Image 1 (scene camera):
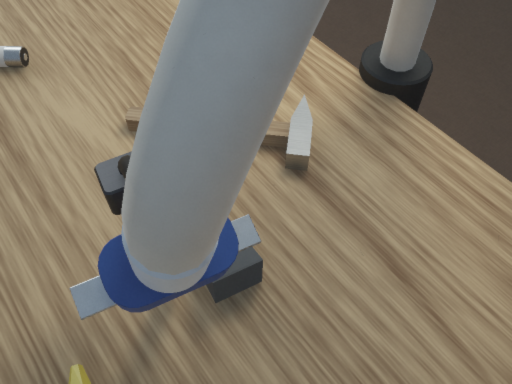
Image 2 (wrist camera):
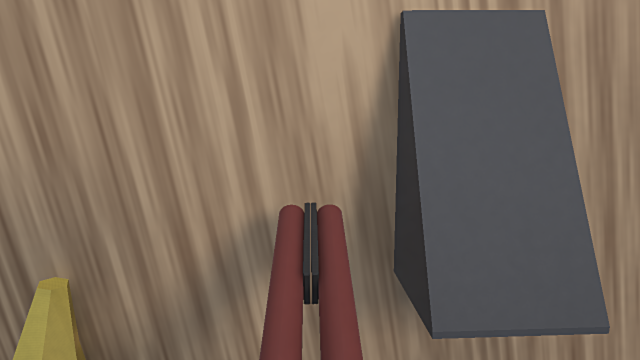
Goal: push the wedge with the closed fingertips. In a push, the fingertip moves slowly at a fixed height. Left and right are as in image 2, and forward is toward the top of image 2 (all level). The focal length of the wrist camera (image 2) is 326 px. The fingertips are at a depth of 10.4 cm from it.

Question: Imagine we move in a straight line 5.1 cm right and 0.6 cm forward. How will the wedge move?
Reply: It slides along with almost no turn.
